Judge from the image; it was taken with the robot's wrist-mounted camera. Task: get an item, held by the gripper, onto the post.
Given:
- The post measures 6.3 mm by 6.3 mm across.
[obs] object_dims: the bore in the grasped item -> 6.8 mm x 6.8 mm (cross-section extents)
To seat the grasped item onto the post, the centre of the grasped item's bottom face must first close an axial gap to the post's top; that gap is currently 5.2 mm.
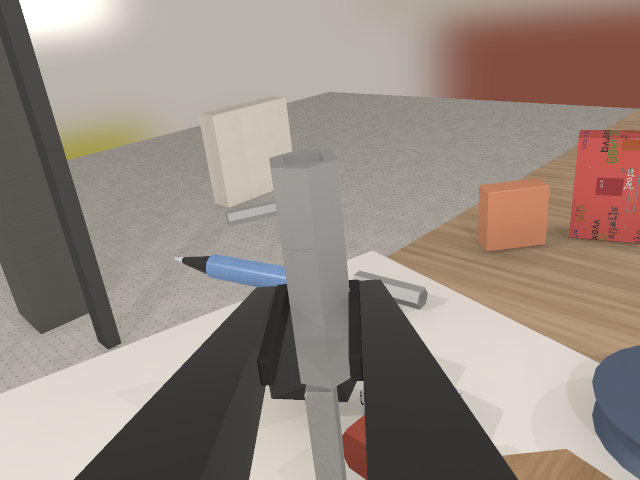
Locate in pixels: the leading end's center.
(326, 370)
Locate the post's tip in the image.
(320, 384)
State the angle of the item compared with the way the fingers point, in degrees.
87 degrees
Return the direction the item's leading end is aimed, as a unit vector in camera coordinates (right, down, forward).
[0.10, 0.91, 0.41]
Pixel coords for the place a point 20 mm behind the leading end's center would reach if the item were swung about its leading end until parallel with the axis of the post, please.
(317, 286)
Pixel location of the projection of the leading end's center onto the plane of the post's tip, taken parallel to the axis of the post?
(329, 389)
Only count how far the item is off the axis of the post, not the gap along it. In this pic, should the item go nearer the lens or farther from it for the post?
Farther
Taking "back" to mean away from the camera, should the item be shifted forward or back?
back
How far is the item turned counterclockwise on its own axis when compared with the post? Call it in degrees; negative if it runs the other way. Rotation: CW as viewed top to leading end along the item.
14
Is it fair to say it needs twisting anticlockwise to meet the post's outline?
No
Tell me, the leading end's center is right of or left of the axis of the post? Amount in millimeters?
right, 2 mm
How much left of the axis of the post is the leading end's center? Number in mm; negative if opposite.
-2
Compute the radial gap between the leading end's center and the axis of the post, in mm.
3 mm
